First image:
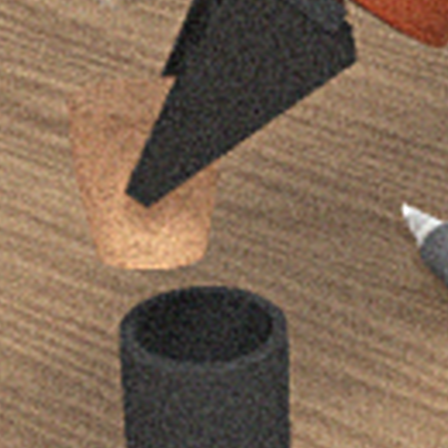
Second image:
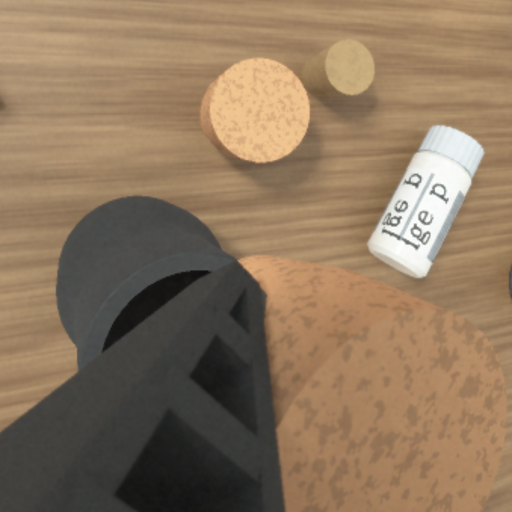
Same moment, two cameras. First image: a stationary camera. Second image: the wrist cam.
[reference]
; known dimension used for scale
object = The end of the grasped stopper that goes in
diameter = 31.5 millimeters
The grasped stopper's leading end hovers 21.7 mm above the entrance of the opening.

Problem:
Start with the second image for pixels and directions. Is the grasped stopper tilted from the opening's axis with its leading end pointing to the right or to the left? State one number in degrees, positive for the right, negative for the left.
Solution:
-7.5
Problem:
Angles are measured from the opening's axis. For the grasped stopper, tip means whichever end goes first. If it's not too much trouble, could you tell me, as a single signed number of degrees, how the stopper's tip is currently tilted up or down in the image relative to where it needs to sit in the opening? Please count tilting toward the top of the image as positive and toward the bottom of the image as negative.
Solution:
+7.7°
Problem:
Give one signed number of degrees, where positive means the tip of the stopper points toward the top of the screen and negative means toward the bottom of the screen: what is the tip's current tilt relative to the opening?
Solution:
7.7
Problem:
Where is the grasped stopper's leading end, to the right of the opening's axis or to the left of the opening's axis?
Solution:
Right
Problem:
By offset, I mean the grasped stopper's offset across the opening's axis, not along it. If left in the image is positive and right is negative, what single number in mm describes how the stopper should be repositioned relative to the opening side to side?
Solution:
+4.9 mm
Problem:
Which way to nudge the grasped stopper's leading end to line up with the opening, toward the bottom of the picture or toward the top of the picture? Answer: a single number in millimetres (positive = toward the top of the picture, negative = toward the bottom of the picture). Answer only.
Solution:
-10.1
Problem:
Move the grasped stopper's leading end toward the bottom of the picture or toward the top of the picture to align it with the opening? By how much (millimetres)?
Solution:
Down, 10.1 mm
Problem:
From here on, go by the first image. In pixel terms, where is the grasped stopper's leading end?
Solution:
[151, 252]
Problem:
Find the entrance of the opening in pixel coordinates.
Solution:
[203, 326]
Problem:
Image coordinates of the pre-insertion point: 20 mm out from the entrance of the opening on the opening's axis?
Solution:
[199, 249]
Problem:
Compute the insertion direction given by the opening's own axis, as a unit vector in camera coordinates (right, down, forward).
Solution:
[0.02, 0.83, 0.56]
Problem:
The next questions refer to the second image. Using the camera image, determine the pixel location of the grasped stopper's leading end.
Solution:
[251, 331]
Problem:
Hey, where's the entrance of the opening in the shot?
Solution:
[191, 356]
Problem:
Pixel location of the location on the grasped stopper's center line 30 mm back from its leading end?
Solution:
[365, 439]
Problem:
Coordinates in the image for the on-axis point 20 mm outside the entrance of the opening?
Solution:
[217, 399]
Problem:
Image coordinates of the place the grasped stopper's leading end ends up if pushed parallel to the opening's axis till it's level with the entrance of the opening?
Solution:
[217, 299]
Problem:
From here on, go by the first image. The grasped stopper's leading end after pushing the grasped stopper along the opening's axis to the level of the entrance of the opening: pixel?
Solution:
[156, 336]
